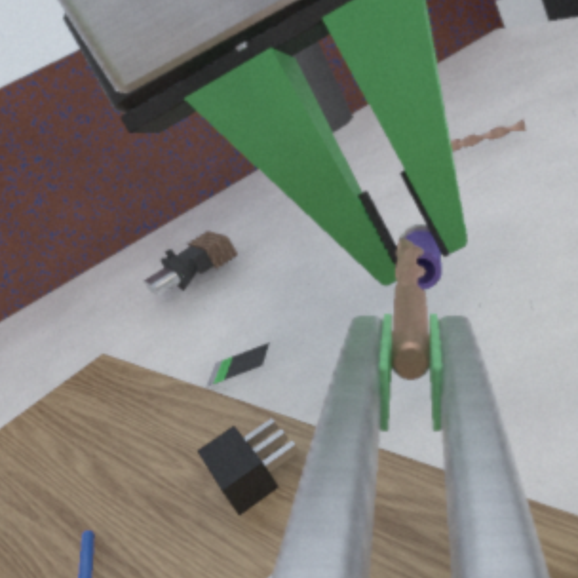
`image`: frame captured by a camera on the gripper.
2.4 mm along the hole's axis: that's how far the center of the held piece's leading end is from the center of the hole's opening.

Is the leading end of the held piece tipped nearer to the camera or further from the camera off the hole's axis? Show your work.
If it were straight, the held piece would be seen about 17° from end-on
It's seen about 15° from end-on
Its back end leans 17 - 15 = 2° nearer to the camera, so its leading end points further from the camera
=> Further
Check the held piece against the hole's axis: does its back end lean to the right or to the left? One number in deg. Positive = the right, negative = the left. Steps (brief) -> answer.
Leading end at [410, 248]
50 mm back along its center line: [410, 302]
If it were straight, that would be at [409, 311]
The difference has a component of 0.7 px to the right
At about 4.26 px/mm, that's 0.7 / 4.26 = 0.2 mm
Its back end leans asin(0.2 / 50) = 0° that way
=> 0
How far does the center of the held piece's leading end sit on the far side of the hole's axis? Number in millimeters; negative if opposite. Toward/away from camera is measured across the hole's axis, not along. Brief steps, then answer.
Leading end at [410, 248], hole at [421, 271]
Gap along the axis ≈ 2.4 mm
Pushed straight in, it lands at [410, 245]
Its miss has a component of 25.4 px nearer to the camera
Scale that way ≈ 3.18 px/mm
Offset = 25.4 / 3.18 = 8.0 mm
=> -8.0
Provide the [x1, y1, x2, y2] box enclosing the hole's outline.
[408, 258, 435, 283]
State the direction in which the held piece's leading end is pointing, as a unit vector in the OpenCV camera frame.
[0.00, -0.31, 0.95]
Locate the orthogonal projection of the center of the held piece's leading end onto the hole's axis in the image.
[421, 273]
